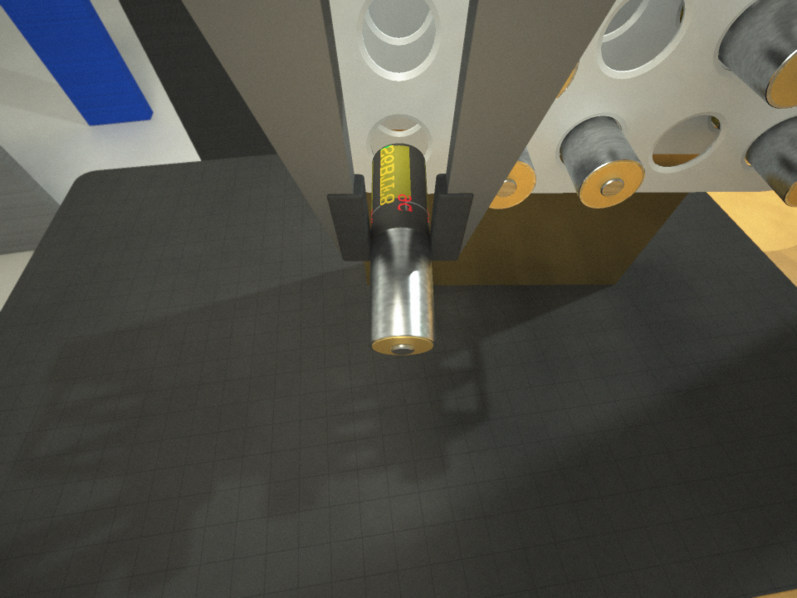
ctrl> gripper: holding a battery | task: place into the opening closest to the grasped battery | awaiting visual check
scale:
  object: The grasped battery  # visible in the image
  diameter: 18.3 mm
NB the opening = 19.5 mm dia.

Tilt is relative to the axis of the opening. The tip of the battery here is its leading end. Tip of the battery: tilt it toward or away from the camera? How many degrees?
Away, 10°

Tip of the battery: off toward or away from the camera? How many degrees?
Toward, 10°
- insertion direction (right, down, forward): [0.00, -0.82, 0.57]

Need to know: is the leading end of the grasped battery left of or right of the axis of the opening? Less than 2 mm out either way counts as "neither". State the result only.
neither
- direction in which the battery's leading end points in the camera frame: [-0.02, -0.91, 0.41]
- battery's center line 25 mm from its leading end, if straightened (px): [398, 214]
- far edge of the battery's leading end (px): [398, 182]
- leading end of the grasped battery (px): [398, 163]
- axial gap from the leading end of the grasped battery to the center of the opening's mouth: 3.1 mm
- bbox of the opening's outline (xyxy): [370, 118, 428, 171]
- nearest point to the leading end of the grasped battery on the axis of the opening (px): [399, 152]
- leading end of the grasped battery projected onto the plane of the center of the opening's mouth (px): [398, 158]
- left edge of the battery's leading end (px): [372, 164]

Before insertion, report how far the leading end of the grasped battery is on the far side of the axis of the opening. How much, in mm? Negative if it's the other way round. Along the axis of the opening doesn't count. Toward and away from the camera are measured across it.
4.3

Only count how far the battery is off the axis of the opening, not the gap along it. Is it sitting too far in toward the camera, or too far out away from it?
Too far out away from it
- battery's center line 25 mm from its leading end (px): [400, 224]
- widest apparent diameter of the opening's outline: 57 px
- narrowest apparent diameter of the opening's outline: 52 px
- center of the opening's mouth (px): [399, 146]
